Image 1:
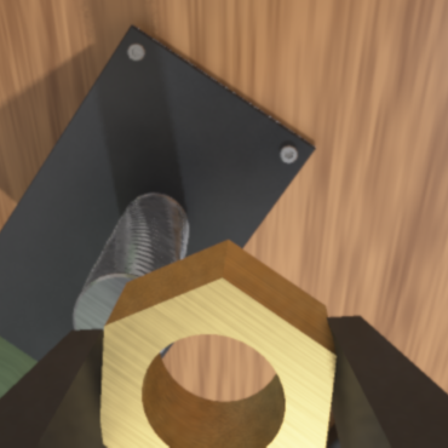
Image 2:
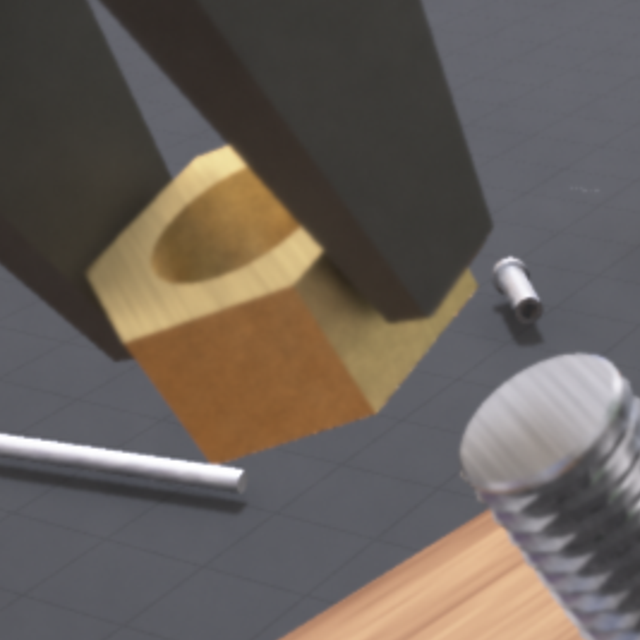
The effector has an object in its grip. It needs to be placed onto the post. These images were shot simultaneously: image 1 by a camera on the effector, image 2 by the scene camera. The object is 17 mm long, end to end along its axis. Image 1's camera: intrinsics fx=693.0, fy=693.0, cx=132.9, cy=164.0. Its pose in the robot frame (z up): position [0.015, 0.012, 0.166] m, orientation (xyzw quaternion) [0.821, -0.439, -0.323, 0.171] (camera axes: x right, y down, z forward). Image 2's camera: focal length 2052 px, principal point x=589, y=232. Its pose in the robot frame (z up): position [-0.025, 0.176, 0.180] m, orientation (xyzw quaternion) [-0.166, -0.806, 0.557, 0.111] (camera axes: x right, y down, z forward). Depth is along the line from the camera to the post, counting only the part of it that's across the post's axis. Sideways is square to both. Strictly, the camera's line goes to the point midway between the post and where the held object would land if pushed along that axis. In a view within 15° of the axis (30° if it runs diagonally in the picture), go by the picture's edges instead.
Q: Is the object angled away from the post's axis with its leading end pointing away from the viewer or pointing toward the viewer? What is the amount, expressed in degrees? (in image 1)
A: toward, 3°
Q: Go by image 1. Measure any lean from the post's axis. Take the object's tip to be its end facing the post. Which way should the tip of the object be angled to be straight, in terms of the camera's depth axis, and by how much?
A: Away from the camera, 3°
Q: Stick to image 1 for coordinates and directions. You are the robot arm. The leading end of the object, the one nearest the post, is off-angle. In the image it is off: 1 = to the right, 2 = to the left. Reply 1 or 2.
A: 1
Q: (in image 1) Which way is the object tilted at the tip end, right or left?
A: Right
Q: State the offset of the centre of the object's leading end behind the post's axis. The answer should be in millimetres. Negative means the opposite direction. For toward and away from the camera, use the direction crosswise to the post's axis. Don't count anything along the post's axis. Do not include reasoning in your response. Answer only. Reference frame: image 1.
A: -6.0
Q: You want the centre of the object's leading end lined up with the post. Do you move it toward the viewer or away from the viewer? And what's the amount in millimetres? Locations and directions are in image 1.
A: away, 6.0 mm
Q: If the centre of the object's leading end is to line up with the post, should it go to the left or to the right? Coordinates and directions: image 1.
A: left
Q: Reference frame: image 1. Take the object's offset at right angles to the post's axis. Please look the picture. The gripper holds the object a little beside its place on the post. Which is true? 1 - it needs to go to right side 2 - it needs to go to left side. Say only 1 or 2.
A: 2
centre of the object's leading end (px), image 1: x=219, y=345
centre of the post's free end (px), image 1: x=122, y=322
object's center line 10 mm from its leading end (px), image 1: x=215, y=375
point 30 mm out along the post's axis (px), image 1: x=94, y=402
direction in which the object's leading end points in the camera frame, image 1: [0.18, -0.21, 0.96]
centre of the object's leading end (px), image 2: x=321, y=340
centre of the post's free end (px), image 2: x=536, y=416
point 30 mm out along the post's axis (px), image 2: x=383, y=202
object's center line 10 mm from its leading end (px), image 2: x=274, y=269
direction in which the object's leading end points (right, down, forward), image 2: [0.41, 0.76, 0.51]
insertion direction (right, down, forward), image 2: [0.48, 0.73, 0.49]
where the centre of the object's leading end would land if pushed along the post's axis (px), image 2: x=396, y=439
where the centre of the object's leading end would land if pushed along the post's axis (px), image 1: x=219, y=310
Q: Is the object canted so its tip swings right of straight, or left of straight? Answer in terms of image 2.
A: Left
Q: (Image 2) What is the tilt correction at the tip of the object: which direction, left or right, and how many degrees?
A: Right, 4°
